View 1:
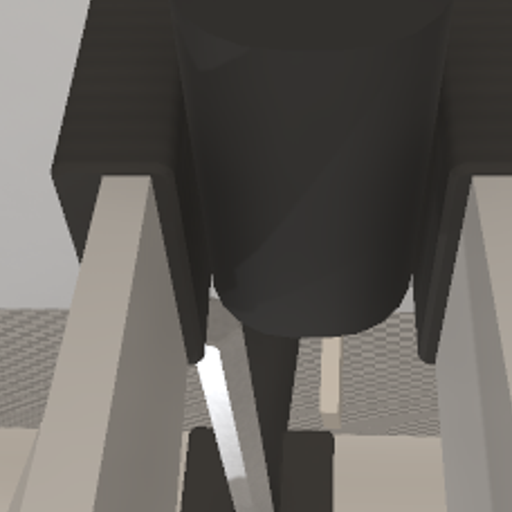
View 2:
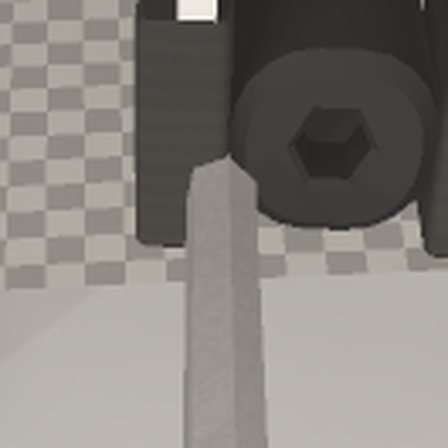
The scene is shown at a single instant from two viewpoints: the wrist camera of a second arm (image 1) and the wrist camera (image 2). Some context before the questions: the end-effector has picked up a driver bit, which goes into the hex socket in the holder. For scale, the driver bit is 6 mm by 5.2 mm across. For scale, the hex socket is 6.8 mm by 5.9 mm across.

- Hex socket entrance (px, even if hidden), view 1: (310, 271)
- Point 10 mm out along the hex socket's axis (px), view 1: (310, 323)
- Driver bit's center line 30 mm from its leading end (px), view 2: (224, 406)
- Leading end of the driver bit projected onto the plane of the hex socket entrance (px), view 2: (222, 140)
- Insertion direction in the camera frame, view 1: [0.00, -0.61, -0.79]
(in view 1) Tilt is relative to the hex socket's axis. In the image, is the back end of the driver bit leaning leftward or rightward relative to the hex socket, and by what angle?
Rightward, 2°
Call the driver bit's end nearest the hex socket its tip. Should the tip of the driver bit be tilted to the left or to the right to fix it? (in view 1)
The tip should be tilted to the right.
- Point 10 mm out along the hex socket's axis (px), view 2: (336, 208)
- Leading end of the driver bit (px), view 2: (220, 190)
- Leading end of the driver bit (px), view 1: (214, 320)
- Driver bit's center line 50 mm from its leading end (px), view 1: (252, 495)
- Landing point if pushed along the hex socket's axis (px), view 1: (206, 275)
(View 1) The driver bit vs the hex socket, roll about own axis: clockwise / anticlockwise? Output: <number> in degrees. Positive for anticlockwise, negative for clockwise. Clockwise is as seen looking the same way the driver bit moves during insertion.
20
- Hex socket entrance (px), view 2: (332, 149)
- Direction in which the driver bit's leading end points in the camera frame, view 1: [-0.03, -0.61, -0.79]
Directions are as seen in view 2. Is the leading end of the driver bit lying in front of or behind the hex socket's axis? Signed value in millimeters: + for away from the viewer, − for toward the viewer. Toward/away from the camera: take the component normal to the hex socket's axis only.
-1
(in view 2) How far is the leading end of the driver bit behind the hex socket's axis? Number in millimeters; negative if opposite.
-1
